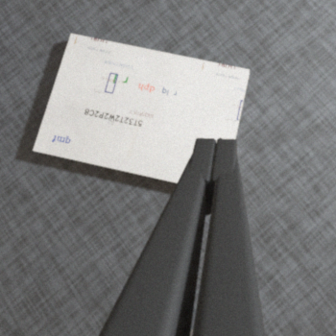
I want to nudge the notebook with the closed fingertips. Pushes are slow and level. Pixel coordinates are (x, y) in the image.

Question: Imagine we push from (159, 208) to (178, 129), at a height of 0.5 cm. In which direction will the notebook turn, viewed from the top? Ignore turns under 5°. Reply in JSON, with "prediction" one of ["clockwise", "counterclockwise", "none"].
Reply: {"prediction": "counterclockwise"}

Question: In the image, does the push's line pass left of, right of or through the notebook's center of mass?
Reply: Right of it

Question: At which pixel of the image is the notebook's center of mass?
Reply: (145, 110)
